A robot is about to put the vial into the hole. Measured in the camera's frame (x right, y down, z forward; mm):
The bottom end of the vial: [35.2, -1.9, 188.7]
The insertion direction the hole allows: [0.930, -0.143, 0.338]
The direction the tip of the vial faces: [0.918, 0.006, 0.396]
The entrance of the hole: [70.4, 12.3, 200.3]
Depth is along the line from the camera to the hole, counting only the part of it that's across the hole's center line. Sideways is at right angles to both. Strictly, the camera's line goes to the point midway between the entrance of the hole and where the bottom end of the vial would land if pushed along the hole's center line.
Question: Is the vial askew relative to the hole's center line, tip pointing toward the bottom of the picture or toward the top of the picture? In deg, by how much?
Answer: down, 8 degrees

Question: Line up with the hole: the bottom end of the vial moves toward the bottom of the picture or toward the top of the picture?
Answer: down

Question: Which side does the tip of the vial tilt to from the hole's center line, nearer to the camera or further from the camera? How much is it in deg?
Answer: further, 4 degrees
